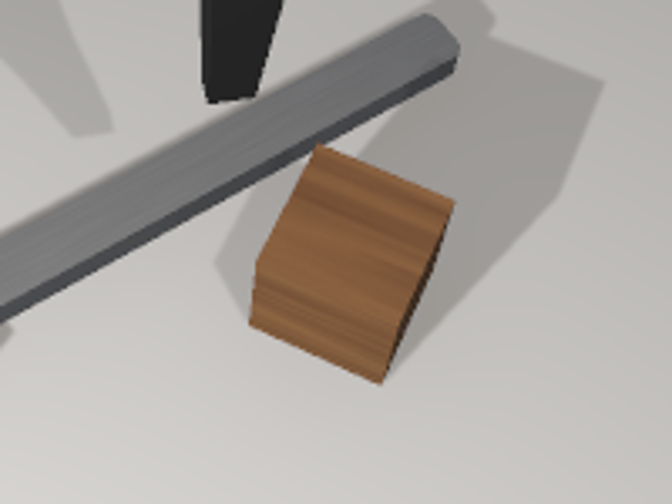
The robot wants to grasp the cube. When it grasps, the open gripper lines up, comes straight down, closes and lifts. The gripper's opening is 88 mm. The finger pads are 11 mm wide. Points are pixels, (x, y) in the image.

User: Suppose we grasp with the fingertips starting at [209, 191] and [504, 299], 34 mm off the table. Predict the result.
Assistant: It's held firmly, and lifts cleanly.
